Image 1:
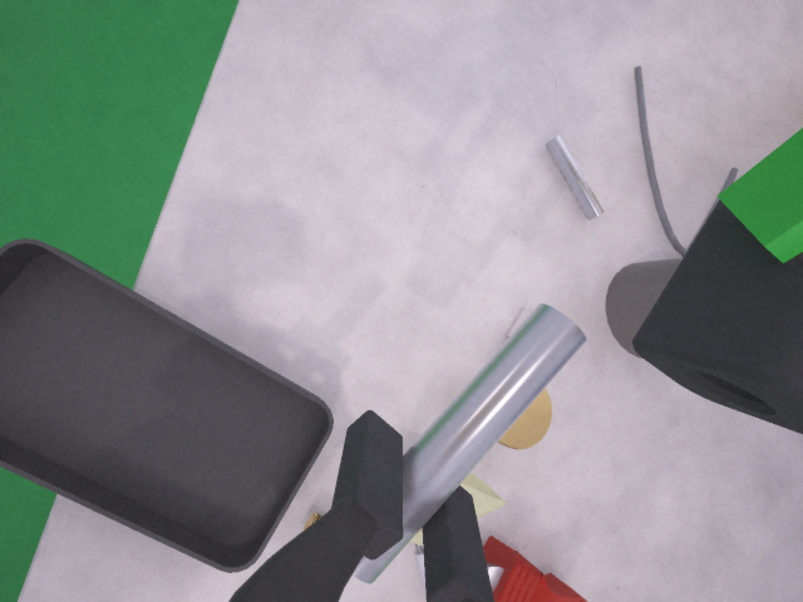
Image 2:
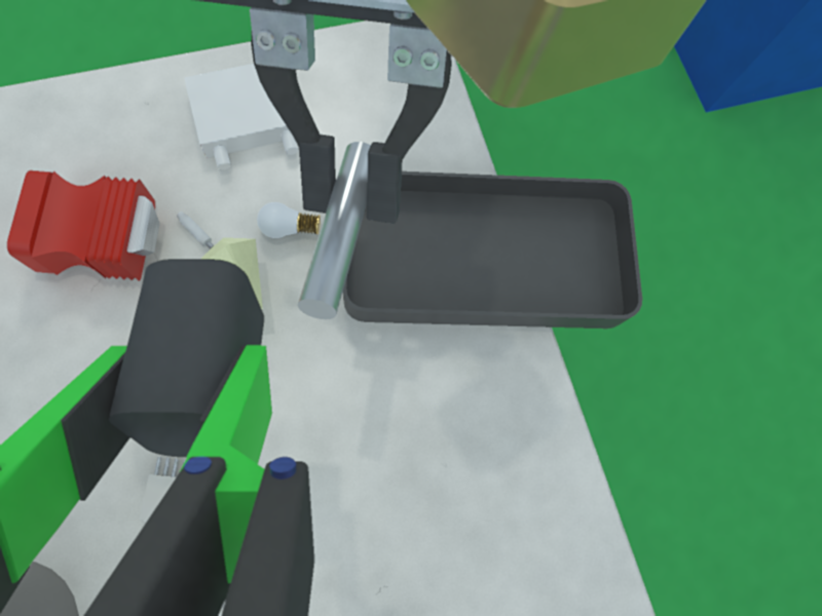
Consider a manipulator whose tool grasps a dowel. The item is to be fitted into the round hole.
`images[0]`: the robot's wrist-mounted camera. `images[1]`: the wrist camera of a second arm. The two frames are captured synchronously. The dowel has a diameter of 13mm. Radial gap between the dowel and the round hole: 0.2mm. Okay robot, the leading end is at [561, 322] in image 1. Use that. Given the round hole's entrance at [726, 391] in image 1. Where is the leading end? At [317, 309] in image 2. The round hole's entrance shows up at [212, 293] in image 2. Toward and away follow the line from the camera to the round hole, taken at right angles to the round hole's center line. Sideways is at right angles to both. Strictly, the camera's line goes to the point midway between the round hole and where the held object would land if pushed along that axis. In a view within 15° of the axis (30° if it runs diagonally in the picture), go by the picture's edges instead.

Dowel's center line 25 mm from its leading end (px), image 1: [487, 405]
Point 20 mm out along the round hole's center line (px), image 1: [674, 476]
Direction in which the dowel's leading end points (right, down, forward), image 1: [0.68, -0.73, 0.07]
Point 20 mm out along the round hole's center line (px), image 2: [222, 237]
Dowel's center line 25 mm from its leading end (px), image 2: [335, 246]
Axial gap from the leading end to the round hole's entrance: 4 mm
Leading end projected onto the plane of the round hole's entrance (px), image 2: [316, 321]
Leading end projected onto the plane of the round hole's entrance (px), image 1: [571, 306]
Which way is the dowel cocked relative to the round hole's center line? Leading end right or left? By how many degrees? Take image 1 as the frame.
8° right
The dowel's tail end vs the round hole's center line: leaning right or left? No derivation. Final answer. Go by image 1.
Left
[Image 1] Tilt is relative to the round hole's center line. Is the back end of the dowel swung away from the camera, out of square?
No
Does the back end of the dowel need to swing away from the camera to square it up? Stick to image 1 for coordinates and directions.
Yes
